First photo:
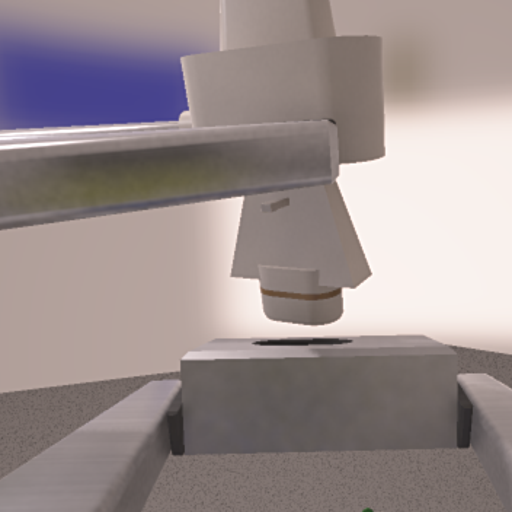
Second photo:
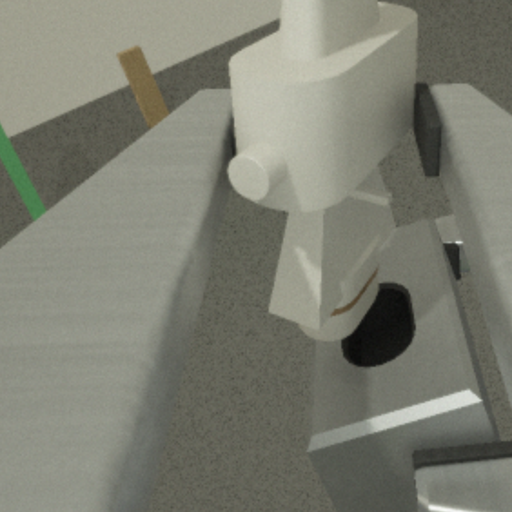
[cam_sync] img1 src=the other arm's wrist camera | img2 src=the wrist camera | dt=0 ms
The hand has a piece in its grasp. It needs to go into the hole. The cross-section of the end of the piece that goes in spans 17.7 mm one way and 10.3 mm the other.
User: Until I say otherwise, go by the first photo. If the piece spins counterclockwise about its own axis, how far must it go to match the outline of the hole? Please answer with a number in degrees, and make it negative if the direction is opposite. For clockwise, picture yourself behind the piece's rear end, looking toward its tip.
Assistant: 28
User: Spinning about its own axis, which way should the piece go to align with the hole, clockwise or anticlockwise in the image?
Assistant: It should go anticlockwise.
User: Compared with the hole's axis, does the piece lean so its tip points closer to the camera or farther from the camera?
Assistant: farther
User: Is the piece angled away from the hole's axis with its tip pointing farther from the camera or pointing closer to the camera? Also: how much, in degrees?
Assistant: 19° farther
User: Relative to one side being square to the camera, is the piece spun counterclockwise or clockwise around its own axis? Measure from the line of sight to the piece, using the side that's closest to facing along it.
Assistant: clockwise
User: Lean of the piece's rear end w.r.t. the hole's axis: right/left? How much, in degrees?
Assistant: 4° left
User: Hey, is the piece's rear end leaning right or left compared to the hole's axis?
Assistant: left
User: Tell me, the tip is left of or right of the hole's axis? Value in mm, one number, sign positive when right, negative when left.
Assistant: 0
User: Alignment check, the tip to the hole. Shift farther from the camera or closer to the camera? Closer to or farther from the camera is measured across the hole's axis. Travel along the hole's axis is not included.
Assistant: closer
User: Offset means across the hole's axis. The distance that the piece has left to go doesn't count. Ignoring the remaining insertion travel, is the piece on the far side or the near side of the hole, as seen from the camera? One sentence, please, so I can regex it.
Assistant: It is on the far side.
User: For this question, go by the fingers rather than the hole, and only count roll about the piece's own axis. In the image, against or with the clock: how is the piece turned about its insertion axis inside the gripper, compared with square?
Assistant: with the clock
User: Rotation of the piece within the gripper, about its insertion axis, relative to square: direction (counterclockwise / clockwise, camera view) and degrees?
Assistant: clockwise, 28°
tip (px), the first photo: (303, 314)
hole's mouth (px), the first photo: (302, 342)
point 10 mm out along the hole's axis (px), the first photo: (301, 291)
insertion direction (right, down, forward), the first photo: [0.02, 0.99, 0.12]
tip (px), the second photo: (338, 305)
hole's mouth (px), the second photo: (377, 321)
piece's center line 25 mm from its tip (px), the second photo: (335, 178)
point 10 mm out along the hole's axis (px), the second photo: (357, 275)
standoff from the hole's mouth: 5 mm
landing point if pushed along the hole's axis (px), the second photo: (349, 329)
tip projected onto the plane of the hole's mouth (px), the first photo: (304, 339)
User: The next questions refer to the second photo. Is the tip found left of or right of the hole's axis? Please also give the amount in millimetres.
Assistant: 5 mm left
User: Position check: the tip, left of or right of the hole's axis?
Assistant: left
